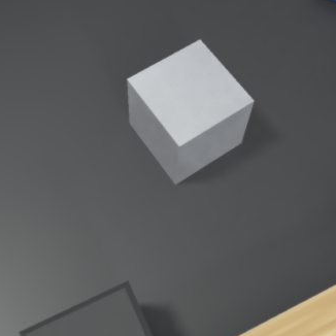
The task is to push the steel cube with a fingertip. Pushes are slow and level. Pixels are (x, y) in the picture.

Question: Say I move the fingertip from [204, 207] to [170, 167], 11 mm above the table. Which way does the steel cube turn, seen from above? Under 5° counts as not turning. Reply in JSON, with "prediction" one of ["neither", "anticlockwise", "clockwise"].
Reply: {"prediction": "clockwise"}
